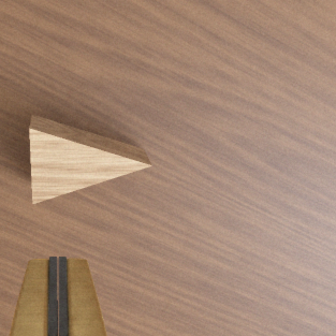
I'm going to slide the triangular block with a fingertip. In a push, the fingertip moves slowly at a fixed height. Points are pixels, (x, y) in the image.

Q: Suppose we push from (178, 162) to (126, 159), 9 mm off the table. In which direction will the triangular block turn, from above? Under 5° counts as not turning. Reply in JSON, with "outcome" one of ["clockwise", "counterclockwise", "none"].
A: {"outcome": "counterclockwise"}
